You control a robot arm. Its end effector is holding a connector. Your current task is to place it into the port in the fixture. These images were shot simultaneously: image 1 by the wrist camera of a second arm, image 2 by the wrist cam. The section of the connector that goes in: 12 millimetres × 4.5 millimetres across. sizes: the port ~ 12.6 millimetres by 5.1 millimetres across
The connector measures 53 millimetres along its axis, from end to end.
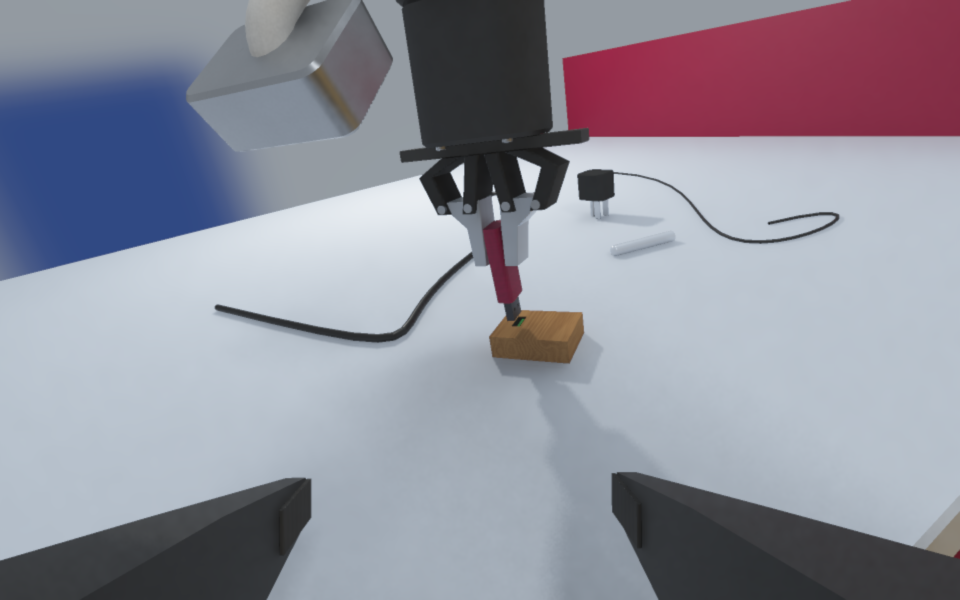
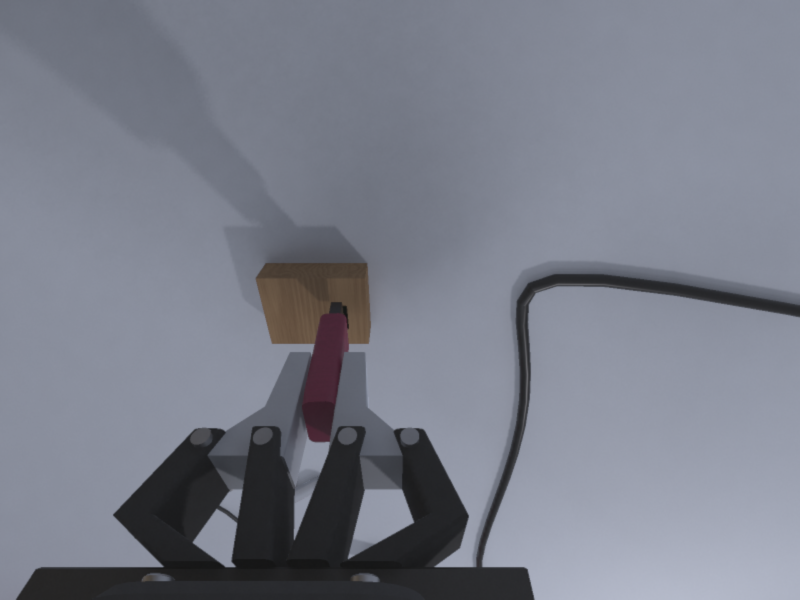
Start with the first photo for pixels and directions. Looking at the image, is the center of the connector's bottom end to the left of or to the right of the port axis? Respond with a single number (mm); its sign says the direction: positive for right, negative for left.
-2.2
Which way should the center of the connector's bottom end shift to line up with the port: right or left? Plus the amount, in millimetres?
Right, 2.2 mm
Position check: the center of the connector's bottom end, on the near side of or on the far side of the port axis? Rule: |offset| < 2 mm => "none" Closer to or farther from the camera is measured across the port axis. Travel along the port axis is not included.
Near side
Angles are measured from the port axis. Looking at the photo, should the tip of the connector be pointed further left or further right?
It should be pointed further left.
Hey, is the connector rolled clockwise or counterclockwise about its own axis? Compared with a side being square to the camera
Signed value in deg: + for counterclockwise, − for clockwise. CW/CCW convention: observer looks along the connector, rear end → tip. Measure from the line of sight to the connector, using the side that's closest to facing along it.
-24.8
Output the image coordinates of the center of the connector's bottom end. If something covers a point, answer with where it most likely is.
(514, 316)
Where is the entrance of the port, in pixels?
(519, 321)
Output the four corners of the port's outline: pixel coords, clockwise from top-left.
(518, 316), (526, 316), (519, 326), (511, 326)
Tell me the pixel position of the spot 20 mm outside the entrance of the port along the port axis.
(514, 289)
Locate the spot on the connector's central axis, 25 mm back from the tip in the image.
(506, 274)
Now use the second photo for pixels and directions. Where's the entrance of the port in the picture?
(342, 317)
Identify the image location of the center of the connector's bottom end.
(337, 314)
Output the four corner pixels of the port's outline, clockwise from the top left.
(334, 305), (346, 305), (349, 329), (337, 329)
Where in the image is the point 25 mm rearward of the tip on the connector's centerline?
(331, 355)
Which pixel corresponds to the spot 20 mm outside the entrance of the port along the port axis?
(335, 348)
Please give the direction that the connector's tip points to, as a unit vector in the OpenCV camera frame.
[-0.06, -0.55, 0.84]
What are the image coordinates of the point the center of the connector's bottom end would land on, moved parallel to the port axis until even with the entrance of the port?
(340, 305)
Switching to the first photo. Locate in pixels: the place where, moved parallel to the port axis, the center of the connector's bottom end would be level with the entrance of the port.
(515, 326)
